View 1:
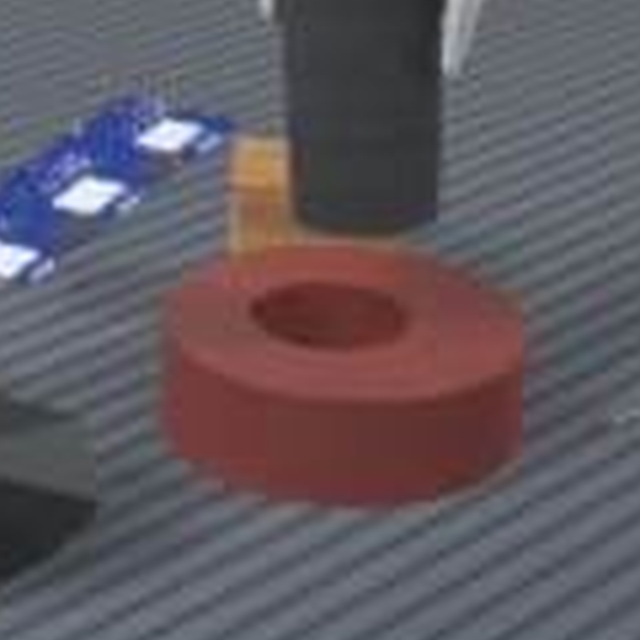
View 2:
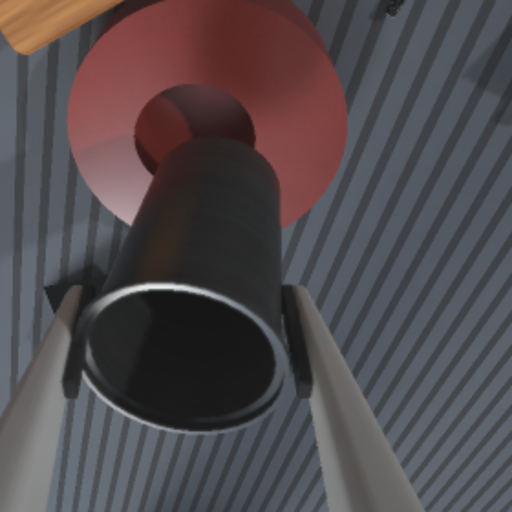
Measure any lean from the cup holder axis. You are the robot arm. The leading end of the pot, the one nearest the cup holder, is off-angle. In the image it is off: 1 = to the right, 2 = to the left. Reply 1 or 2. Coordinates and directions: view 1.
1

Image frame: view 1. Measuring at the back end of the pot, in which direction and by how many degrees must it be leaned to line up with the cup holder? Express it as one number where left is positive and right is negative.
-5°

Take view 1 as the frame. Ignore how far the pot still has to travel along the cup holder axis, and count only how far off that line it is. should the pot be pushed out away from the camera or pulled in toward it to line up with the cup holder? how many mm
pushed out away from the camera, 4 mm

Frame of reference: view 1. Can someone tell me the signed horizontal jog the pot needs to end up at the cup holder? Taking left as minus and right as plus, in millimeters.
-6 mm

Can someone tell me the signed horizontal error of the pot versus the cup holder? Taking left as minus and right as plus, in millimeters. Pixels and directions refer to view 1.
+6 mm

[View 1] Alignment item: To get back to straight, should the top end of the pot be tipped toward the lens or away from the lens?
The top end should be tipped 3° toward the lens.

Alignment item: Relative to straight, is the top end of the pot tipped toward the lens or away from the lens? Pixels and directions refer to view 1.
The top end is tipped 3° away from the lens.

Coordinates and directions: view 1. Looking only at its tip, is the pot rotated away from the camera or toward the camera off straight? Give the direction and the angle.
Toward the camera, 3°
